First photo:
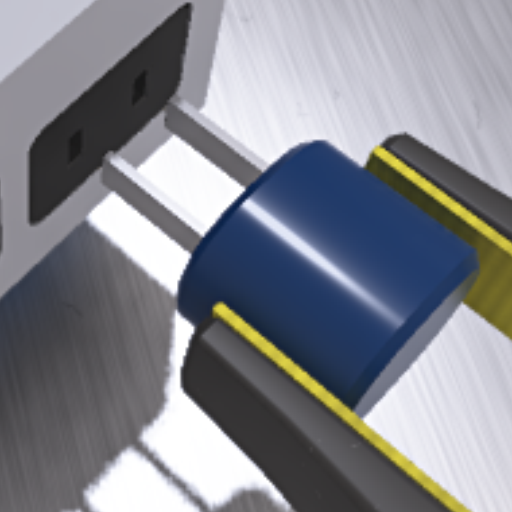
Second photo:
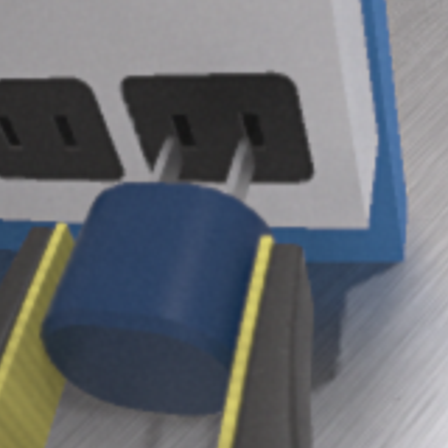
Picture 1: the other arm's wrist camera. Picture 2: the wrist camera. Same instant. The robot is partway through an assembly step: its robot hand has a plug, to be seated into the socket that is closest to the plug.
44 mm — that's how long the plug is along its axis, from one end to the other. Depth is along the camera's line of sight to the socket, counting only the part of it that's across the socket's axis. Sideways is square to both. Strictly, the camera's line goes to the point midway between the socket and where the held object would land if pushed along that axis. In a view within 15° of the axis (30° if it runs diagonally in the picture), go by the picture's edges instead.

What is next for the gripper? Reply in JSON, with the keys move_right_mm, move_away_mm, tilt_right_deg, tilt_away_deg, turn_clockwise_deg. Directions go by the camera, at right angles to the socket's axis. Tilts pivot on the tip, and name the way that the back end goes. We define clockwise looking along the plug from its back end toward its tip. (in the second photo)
{"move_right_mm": 0.0, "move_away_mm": 0.3, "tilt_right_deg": 1, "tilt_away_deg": 1, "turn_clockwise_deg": -3}

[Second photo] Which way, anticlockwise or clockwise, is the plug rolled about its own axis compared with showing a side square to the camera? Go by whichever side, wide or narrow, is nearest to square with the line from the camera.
Anticlockwise
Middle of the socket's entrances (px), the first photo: (109, 117)
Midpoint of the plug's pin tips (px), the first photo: (136, 136)
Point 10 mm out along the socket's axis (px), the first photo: (165, 162)
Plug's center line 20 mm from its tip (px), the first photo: (254, 228)
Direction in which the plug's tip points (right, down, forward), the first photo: [-0.70, -0.57, 0.42]
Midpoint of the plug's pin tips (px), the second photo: (211, 149)
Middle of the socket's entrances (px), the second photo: (217, 132)
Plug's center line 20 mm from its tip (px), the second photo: (181, 239)
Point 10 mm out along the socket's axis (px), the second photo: (203, 173)
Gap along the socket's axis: 4.6 mm
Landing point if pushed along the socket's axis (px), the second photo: (217, 131)
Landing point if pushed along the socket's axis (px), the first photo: (110, 115)

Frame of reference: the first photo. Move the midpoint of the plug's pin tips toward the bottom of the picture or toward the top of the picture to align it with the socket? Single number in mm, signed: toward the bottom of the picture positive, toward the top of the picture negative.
0.3
